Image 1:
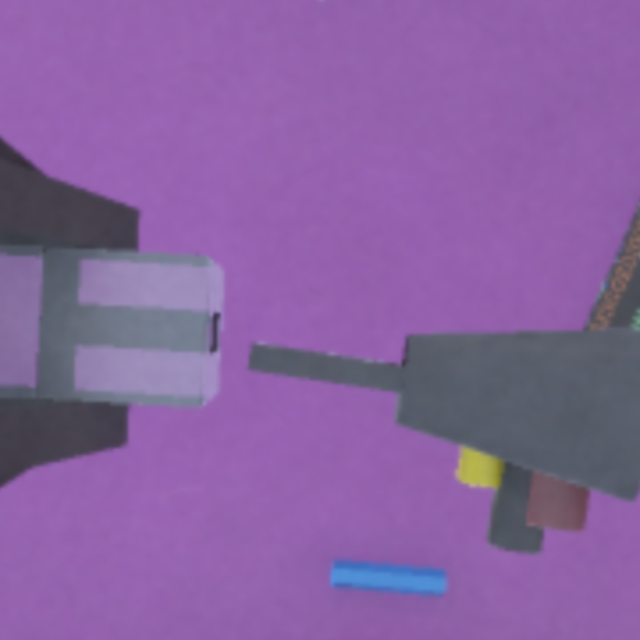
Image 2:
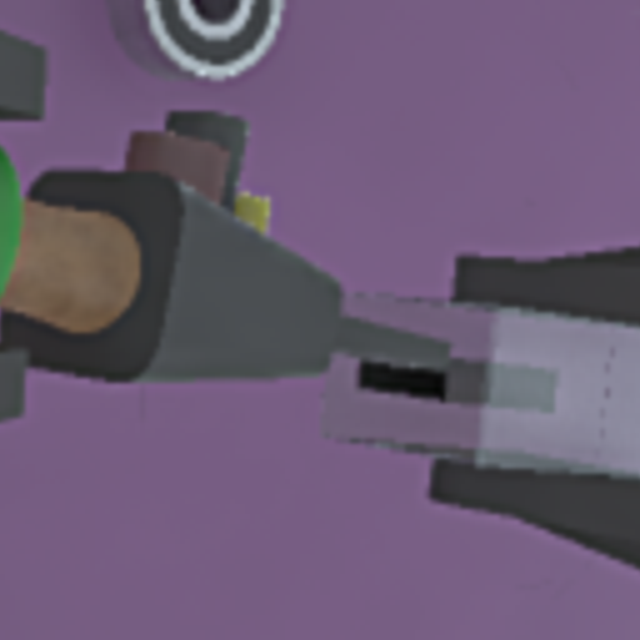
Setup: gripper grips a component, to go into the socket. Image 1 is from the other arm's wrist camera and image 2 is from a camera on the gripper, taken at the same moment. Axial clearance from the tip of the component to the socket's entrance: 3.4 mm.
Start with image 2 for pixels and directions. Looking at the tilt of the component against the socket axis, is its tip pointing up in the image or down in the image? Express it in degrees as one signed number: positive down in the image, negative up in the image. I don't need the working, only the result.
+5

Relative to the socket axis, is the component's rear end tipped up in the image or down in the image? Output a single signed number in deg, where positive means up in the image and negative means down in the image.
+5

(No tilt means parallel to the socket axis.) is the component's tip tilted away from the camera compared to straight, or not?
yes

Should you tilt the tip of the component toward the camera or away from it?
toward

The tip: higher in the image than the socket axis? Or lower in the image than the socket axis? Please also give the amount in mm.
higher, 1.7 mm

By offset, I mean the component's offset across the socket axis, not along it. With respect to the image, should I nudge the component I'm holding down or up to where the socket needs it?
down

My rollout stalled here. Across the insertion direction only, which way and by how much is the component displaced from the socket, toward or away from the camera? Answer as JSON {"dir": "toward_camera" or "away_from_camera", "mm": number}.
{"dir": "toward_camera", "mm": 4.2}

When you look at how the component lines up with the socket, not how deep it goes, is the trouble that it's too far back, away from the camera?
No

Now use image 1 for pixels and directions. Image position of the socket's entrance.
[215, 332]

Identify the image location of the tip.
[253, 356]

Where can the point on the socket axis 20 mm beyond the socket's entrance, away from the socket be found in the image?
[453, 346]

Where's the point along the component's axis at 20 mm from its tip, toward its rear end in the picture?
[499, 392]

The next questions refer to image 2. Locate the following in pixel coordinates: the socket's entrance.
[401, 373]

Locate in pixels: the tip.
[409, 352]

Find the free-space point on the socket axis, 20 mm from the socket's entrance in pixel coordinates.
[197, 351]

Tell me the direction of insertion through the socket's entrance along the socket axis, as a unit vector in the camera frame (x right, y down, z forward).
[0.76, 0.09, 0.64]

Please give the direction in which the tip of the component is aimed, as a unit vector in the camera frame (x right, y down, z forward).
[0.73, 0.18, 0.66]

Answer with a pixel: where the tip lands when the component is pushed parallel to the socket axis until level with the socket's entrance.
[442, 356]

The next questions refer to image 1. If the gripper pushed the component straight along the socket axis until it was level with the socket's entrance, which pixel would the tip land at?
[210, 353]
